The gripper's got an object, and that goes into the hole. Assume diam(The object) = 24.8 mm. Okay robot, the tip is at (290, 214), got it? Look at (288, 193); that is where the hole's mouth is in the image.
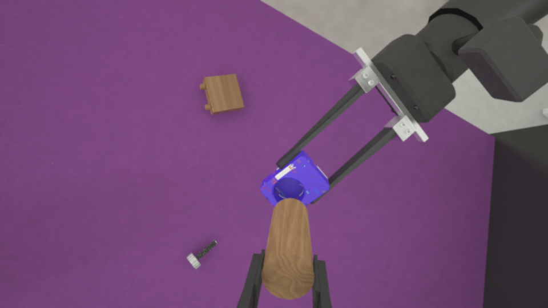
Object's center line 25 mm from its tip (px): (289, 232)
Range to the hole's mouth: 23.6 cm
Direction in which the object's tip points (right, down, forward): [0.08, -0.23, 0.97]
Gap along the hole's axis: 41.9 mm
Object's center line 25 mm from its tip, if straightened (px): (288, 235)

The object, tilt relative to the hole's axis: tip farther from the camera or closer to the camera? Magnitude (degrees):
4.2° farther

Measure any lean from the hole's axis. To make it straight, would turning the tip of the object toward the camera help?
Yes

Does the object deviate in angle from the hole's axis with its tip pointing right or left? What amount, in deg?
1.1° left

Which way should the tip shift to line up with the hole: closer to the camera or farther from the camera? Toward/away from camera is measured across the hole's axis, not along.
Farther

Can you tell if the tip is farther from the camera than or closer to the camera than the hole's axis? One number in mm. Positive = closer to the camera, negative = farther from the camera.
3.8
